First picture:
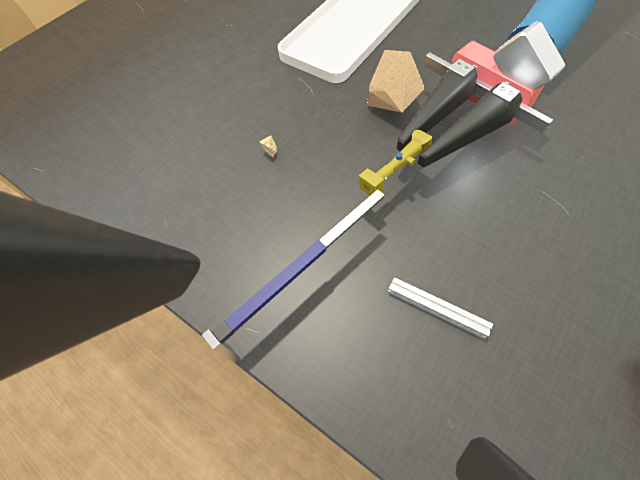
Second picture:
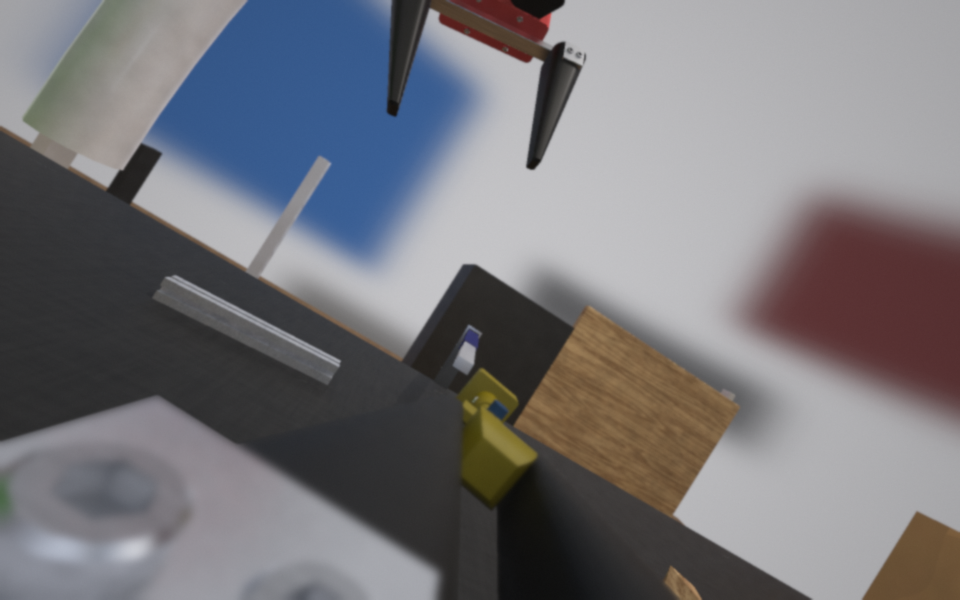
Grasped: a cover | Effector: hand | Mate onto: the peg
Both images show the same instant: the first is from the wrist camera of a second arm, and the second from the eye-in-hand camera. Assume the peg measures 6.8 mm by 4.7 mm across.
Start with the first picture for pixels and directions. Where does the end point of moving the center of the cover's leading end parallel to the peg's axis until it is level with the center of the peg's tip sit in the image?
(366, 188)

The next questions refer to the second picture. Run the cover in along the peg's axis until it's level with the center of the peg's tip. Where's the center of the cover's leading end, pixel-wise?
(485, 398)

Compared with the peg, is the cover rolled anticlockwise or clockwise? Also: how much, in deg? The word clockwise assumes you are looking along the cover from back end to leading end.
Clockwise, 8°

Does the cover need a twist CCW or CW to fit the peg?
It needs an 8° twist CCW.

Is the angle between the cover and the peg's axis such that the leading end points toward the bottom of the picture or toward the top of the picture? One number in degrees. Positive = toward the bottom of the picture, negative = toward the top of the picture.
2

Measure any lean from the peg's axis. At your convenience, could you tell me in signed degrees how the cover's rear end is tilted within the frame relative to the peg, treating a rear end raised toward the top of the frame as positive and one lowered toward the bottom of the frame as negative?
+2°

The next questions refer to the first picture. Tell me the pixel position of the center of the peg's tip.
(380, 194)

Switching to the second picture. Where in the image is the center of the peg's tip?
(463, 365)

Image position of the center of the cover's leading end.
(485, 398)

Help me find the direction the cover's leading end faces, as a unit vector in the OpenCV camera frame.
[0.01, 0.04, 1.00]

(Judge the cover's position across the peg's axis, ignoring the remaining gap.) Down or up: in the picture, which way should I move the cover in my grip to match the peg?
up

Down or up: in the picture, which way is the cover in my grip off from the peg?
down

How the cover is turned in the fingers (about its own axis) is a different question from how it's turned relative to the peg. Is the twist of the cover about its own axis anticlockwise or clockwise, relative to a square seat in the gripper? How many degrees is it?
Clockwise, 8°

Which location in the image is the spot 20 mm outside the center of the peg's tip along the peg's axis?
(460, 373)

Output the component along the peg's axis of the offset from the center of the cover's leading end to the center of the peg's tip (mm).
0.5 mm

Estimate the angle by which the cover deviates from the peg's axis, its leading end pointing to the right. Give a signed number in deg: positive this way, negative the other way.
0

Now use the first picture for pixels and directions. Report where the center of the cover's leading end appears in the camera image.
(366, 187)

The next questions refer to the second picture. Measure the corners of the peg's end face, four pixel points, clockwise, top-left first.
(458, 355), (473, 364), (467, 375), (452, 365)

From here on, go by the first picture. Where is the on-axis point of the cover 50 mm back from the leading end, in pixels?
(408, 153)

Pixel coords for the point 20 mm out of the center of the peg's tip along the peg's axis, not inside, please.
(397, 179)

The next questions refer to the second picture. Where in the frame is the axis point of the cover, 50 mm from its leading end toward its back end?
(486, 435)
